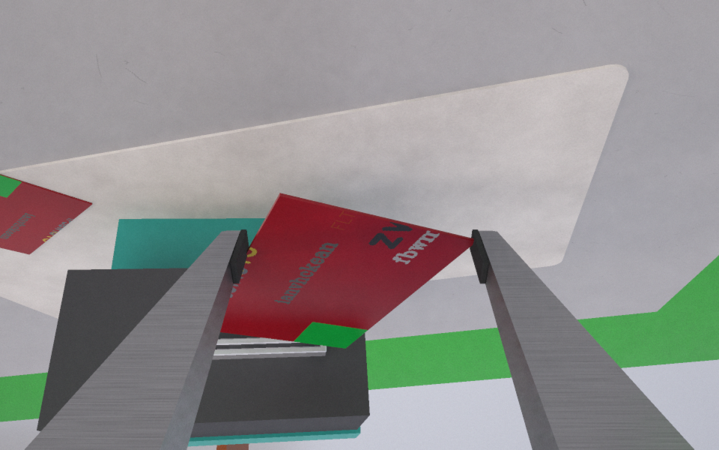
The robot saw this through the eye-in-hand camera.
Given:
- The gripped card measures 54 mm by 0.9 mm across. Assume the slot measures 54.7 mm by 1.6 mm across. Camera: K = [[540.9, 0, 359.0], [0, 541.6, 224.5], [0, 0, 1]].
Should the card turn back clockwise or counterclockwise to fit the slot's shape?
counterclockwise

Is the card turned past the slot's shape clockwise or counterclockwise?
clockwise

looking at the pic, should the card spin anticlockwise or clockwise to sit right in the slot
anticlockwise

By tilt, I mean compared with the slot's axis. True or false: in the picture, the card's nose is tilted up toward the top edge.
False

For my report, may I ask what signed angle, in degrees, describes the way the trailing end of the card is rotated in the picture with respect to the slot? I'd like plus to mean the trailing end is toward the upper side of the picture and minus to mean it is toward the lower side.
+6°

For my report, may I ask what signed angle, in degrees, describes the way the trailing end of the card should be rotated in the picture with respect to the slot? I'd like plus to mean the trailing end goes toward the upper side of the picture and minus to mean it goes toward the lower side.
-6°

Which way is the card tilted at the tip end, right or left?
Left

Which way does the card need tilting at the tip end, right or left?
Right

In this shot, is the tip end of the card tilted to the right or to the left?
It's tilted to the left.

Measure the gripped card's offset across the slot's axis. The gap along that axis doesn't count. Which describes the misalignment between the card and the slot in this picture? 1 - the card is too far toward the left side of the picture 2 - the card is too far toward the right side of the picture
2

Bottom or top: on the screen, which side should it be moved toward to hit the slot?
top

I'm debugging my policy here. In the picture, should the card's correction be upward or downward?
Upward

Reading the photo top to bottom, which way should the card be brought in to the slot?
Toward the top
